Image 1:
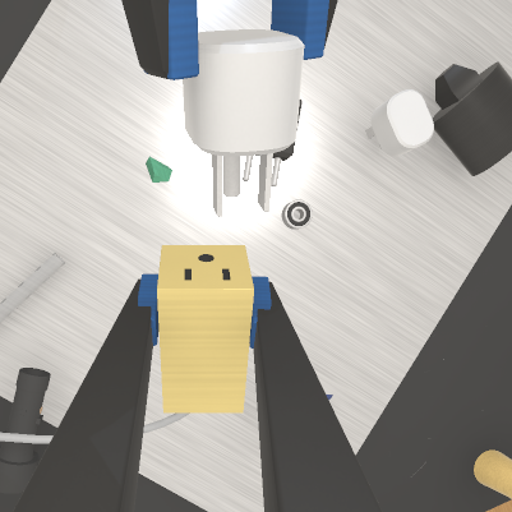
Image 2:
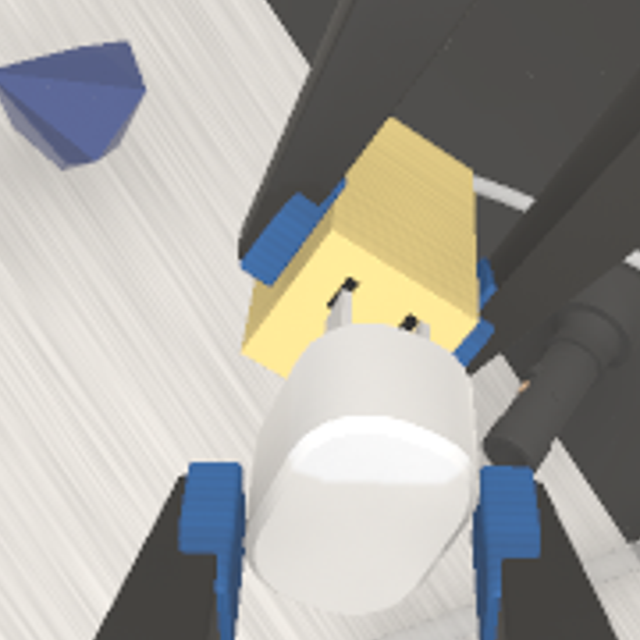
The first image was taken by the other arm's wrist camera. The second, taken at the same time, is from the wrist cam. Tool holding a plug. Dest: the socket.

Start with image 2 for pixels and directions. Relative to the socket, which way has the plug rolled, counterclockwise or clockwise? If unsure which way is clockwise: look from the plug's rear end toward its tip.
counterclockwise
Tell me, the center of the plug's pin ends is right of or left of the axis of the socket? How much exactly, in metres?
0.001 m right
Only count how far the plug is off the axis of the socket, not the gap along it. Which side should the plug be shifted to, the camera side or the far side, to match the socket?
The far side, 17 mm.
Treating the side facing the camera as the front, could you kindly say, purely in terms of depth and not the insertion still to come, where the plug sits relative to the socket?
In front of it
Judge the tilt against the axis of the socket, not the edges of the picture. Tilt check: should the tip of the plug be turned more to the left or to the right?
right
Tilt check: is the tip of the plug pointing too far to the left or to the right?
left
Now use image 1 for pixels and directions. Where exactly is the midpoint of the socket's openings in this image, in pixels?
(206, 266)
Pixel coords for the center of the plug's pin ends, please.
(236, 202)
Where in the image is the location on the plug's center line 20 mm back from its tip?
(237, 129)
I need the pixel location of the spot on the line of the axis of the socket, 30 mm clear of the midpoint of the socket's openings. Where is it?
(208, 181)
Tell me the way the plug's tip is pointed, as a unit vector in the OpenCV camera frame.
[0.03, 0.82, 0.57]
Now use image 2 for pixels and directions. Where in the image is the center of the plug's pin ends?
(362, 347)
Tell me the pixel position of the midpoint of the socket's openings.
(356, 333)
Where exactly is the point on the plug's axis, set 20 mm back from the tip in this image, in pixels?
(360, 429)
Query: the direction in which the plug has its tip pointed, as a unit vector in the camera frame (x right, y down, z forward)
[0.03, -0.69, 0.72]
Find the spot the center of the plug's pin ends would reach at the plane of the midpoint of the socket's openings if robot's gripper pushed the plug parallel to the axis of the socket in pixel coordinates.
(369, 250)
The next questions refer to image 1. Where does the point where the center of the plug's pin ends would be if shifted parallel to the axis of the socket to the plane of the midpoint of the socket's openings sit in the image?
(231, 290)
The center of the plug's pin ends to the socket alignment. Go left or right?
left
